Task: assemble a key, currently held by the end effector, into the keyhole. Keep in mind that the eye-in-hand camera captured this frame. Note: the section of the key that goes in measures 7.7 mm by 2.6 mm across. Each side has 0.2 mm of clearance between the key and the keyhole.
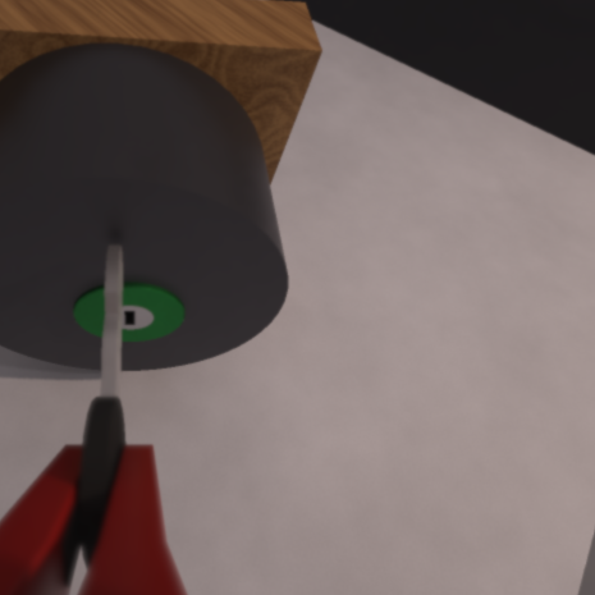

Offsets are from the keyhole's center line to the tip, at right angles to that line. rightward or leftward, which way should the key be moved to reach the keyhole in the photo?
rightward
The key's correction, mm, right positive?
4 mm
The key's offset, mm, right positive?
-4 mm
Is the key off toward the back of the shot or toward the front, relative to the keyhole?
Toward the front
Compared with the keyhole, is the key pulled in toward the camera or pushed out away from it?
Pulled in
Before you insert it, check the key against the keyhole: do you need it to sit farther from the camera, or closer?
Farther
